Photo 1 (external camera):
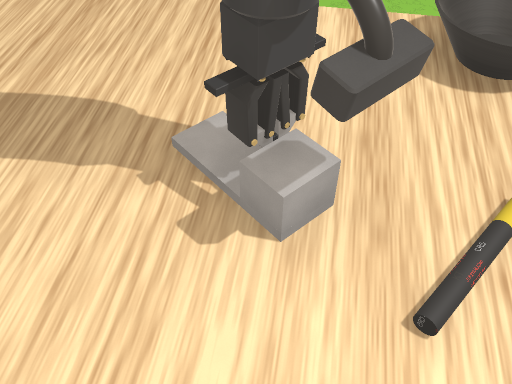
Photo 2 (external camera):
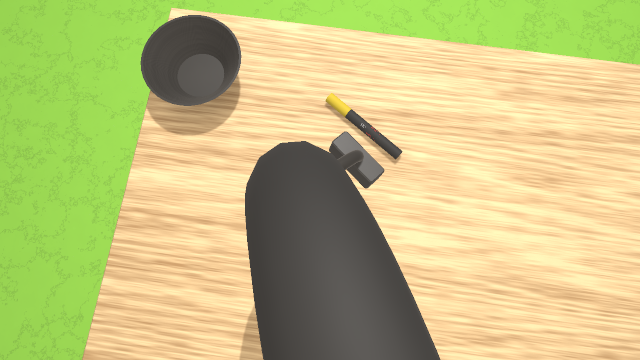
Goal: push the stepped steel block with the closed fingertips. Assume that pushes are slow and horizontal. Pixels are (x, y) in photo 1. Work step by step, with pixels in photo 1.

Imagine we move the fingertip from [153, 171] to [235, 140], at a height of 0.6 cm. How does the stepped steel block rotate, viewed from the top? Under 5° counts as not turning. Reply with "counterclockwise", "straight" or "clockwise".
Center of mass: [270, 174]
Looking along the push, its line passes 5.7 cm left of the center of mass.
Pushing on the left turns it clockwise.
Answer: clockwise
